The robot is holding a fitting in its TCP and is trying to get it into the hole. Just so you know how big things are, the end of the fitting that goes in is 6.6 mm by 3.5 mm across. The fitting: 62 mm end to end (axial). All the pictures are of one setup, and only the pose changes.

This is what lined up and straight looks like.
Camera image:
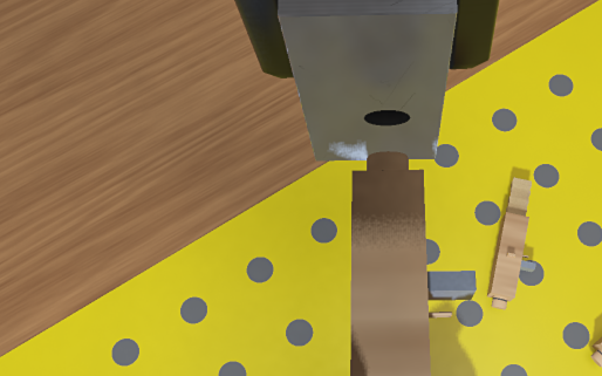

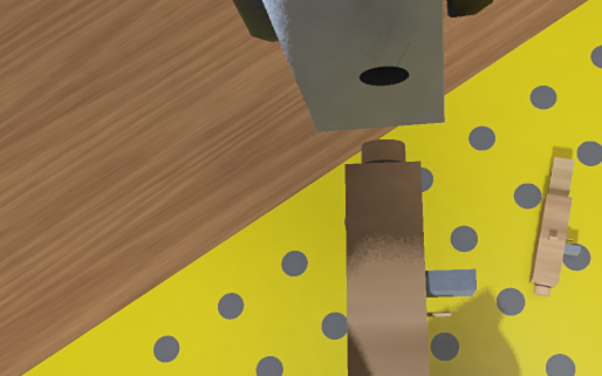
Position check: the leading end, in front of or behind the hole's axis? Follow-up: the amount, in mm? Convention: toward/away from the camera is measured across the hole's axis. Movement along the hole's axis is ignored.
3.0 mm behind
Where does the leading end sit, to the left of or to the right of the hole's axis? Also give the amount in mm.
0.3 mm left
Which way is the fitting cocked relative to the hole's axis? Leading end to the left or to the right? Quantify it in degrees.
1° left
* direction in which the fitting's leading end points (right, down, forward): [-0.02, -0.98, 0.18]

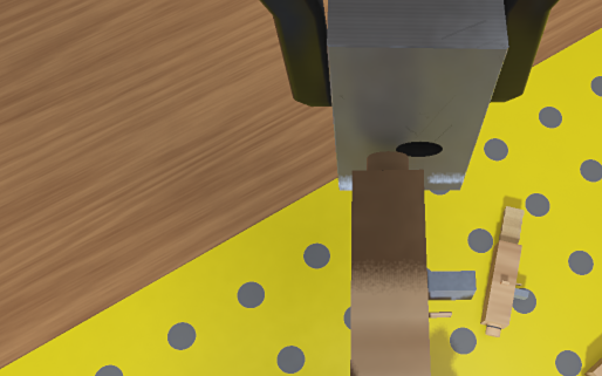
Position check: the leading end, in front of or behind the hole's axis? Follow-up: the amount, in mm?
0.7 mm in front
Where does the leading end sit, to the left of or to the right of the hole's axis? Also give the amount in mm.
5.1 mm left
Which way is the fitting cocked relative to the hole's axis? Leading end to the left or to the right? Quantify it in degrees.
1° right
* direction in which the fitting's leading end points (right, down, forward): [-0.01, -0.96, 0.29]

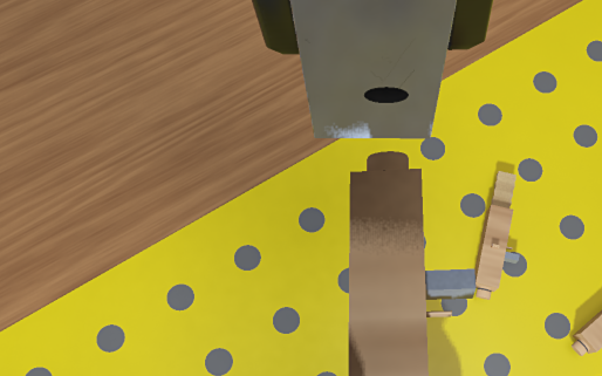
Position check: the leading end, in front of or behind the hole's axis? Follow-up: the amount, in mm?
1.9 mm in front
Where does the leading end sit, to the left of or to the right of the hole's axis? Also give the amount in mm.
0.1 mm right
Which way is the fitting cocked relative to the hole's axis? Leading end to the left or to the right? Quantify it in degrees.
0°
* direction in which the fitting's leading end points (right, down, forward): [-0.01, -0.96, 0.29]

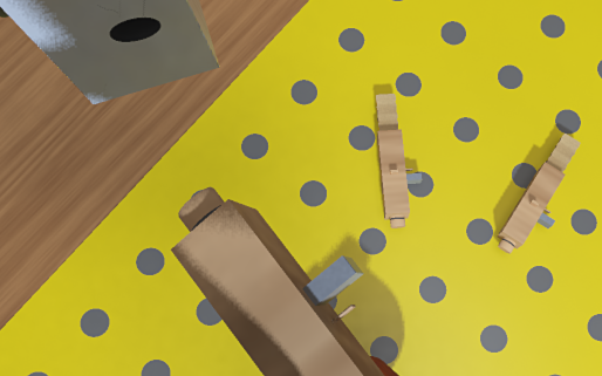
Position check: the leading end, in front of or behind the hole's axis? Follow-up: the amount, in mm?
2.3 mm behind
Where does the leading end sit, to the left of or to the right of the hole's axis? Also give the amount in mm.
1.7 mm right
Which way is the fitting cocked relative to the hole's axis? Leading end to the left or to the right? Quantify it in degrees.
20° left
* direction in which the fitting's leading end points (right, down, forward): [-0.61, -0.78, 0.10]

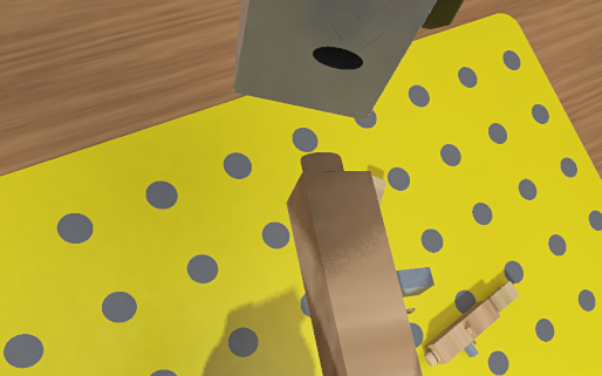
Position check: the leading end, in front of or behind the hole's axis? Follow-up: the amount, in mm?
8.5 mm behind
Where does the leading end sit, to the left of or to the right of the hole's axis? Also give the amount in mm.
2.3 mm left
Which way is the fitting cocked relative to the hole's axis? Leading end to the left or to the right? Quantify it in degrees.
13° left
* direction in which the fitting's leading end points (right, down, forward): [-0.23, -0.95, 0.23]

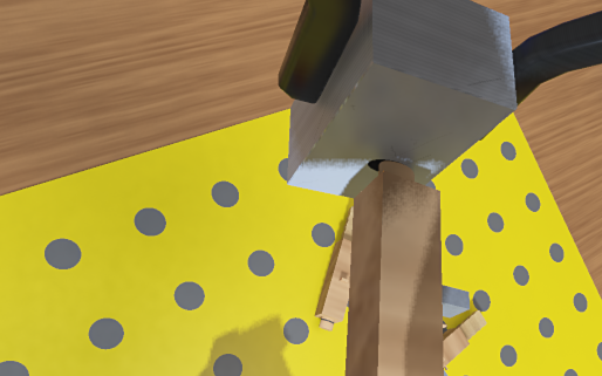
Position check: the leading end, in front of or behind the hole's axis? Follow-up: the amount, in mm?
0.2 mm in front
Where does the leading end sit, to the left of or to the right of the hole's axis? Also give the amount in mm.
1.3 mm right
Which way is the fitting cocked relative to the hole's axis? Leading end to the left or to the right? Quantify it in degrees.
2° right
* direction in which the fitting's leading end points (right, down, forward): [0.02, -0.93, 0.37]

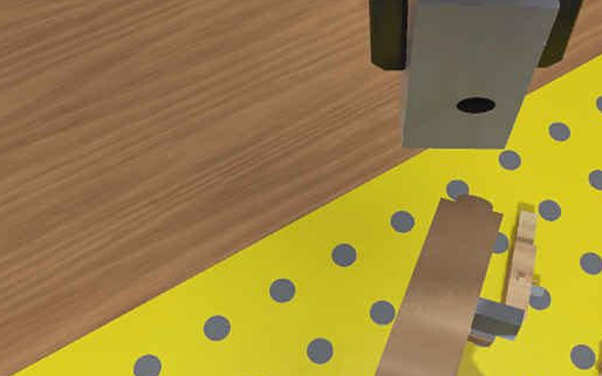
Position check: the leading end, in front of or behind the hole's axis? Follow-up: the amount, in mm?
0.5 mm in front
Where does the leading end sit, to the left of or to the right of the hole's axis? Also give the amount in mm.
1.9 mm left
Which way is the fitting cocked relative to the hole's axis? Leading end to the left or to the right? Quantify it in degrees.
18° right
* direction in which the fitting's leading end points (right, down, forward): [0.32, -0.81, 0.48]
